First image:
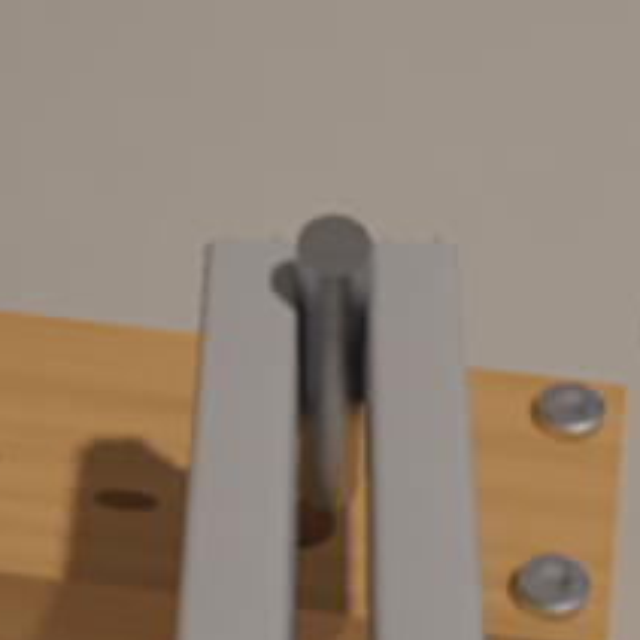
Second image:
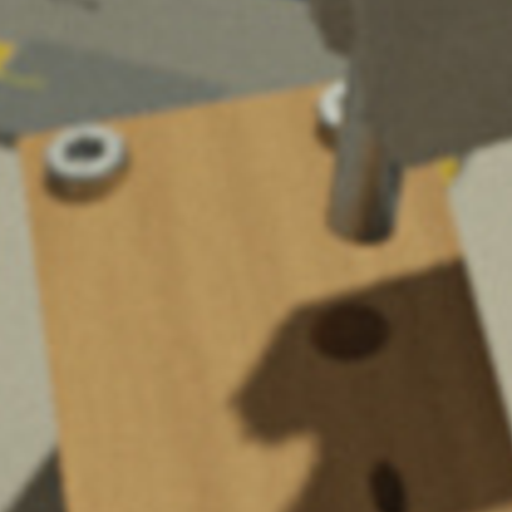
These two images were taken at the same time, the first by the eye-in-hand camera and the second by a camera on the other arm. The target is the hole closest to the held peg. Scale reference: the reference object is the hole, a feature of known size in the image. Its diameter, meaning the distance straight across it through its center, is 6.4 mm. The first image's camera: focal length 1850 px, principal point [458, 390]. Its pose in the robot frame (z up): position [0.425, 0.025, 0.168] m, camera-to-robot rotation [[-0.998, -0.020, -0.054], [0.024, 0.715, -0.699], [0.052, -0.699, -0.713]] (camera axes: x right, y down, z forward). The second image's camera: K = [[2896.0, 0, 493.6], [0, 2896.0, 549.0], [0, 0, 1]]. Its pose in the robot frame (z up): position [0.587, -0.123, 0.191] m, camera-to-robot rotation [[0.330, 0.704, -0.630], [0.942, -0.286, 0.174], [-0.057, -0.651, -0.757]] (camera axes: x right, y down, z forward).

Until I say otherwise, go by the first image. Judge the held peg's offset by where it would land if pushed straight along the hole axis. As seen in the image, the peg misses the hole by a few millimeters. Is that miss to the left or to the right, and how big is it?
To the right, 2.4 mm
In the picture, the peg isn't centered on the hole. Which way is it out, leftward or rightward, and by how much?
Rightward, 2.4 mm
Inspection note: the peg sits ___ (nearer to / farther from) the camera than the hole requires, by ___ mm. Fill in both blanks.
Nearer to, 2.5 mm
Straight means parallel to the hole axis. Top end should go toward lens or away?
away
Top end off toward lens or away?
toward
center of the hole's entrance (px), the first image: [303, 522]
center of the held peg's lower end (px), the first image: [328, 482]
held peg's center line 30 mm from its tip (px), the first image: [332, 300]
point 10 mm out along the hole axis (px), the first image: [302, 451]
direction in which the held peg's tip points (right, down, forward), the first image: [-0.07, 0.51, 0.86]
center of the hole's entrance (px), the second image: [350, 332]
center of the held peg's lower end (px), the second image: [360, 223]
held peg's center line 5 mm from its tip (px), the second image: [369, 170]
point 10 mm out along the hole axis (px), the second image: [338, 237]
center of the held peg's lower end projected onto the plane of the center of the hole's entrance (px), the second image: [370, 303]
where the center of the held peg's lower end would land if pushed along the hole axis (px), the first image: [328, 542]
